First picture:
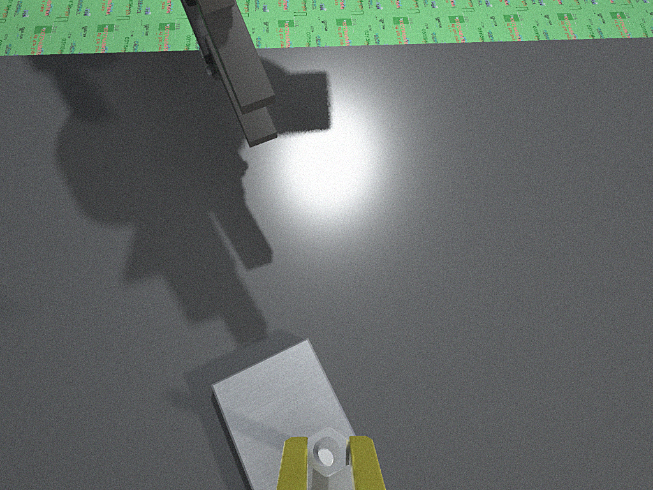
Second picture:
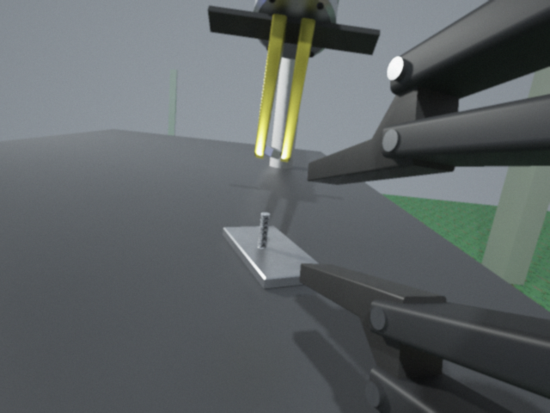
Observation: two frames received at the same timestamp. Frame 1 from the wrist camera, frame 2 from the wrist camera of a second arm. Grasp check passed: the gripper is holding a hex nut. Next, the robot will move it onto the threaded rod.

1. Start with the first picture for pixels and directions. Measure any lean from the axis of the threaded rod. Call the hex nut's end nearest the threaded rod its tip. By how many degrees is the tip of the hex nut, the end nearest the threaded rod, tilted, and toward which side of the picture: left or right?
15° to the right
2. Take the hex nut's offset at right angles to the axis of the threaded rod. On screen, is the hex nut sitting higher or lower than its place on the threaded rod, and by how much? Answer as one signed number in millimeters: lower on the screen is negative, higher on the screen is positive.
+2 mm
